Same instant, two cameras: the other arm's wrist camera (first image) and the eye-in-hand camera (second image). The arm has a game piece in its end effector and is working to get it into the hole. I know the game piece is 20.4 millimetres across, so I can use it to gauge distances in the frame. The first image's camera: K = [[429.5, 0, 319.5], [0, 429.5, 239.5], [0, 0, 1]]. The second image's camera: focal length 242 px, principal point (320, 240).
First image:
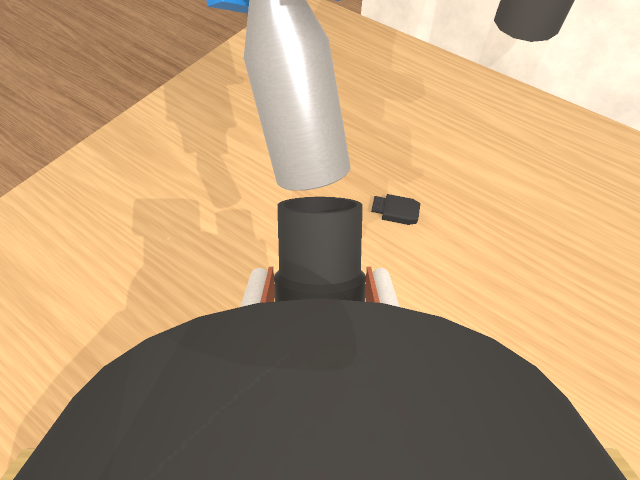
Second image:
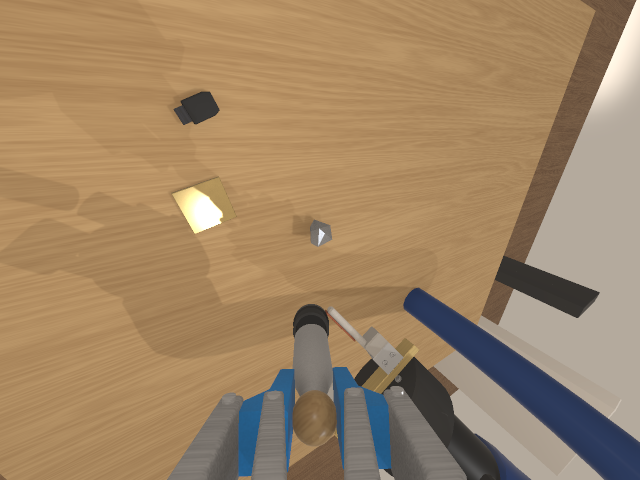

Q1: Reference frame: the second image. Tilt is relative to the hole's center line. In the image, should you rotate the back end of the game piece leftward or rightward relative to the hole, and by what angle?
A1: Leftward, 2°
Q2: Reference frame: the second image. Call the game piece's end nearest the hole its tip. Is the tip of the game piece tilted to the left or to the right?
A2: The tip is tilted to the left.
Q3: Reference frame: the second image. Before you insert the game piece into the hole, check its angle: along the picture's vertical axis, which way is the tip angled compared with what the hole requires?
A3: Up
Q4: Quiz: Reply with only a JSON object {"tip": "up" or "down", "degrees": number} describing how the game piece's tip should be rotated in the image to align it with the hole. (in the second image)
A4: {"tip": "down", "degrees": 18}
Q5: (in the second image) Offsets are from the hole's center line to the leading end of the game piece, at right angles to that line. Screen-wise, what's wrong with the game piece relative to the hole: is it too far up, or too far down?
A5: It's too far down on the screen.
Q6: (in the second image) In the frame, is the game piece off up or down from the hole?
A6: down
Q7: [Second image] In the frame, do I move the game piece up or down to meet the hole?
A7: up
